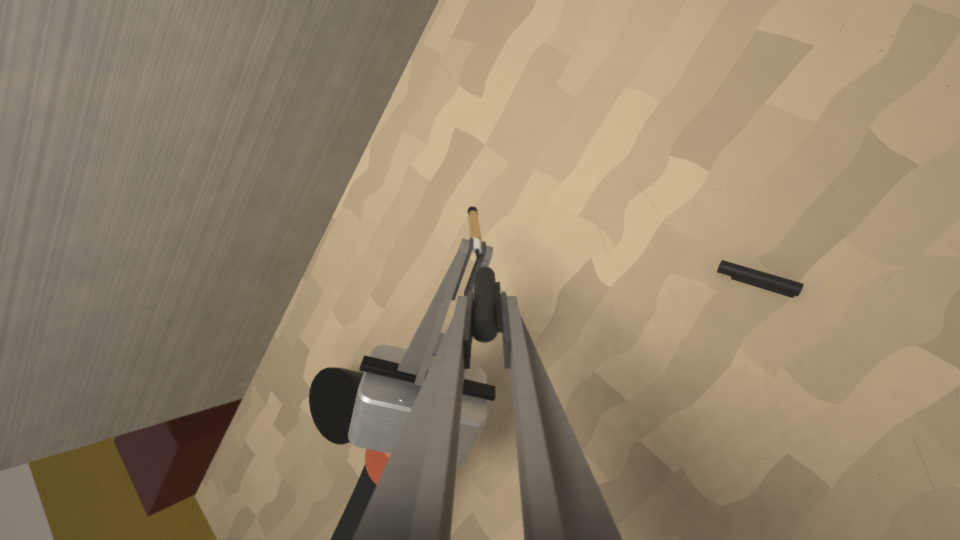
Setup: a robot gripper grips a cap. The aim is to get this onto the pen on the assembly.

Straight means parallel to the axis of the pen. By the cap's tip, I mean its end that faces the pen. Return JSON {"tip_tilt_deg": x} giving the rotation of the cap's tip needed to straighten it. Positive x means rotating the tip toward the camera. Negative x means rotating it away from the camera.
{"tip_tilt_deg": 3}
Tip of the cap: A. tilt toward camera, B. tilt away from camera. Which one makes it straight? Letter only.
A
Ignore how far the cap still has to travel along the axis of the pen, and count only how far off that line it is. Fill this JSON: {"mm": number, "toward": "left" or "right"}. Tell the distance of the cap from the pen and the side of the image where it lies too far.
{"mm": 2.6, "toward": "right"}
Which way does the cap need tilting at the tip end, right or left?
Left
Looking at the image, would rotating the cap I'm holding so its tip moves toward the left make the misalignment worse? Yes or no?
No
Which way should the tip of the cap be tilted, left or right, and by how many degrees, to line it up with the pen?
Left, 4 degrees
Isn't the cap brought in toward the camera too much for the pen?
No
